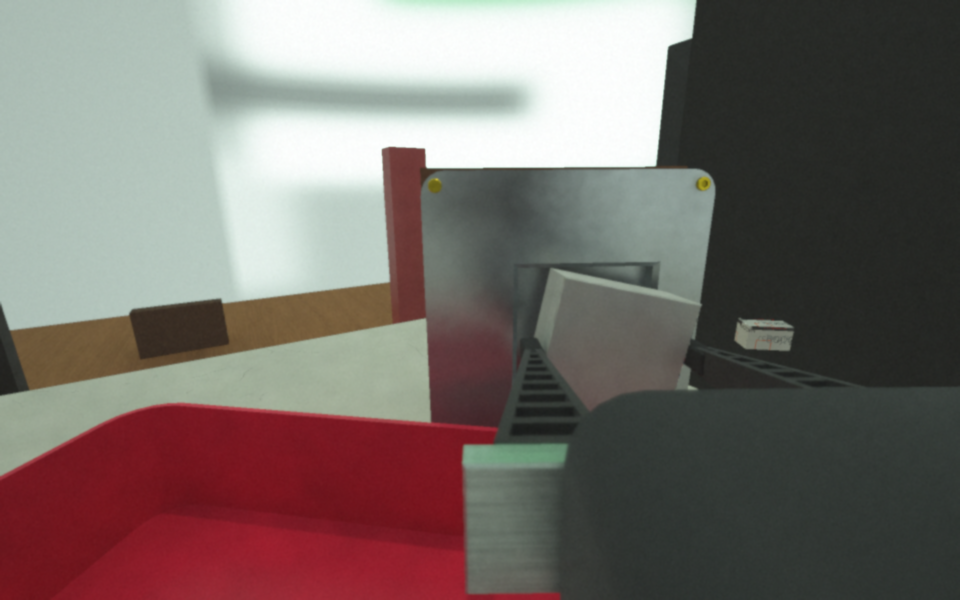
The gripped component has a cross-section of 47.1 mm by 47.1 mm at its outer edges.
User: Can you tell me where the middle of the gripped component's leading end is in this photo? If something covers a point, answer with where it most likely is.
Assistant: [593, 336]
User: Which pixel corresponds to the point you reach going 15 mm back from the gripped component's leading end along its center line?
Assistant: [604, 347]
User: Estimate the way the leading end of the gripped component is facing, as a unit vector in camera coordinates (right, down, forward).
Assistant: [0.00, -0.18, 0.98]
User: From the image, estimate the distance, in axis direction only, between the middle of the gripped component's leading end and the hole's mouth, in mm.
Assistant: 5
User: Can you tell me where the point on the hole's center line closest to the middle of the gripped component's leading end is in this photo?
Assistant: [586, 336]
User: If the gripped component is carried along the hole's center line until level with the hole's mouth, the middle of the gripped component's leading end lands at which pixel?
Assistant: [589, 332]
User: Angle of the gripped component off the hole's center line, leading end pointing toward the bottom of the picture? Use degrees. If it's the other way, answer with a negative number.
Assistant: +5
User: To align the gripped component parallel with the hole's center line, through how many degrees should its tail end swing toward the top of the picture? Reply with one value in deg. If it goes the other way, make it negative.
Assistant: -5
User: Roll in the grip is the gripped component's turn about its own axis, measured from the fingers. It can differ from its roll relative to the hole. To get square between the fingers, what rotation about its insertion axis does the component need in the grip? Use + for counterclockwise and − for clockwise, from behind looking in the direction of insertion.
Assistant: 12°
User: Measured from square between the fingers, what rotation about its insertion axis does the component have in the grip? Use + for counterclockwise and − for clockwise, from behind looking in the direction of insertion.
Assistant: -12°
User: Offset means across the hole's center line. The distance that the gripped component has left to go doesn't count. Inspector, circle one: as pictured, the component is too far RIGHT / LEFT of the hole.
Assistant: Right
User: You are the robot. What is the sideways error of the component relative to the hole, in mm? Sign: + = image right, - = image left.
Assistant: +3 mm
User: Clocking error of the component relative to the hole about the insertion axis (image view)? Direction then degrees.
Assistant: CW 12 deg
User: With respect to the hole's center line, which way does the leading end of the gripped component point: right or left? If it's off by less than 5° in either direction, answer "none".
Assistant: none
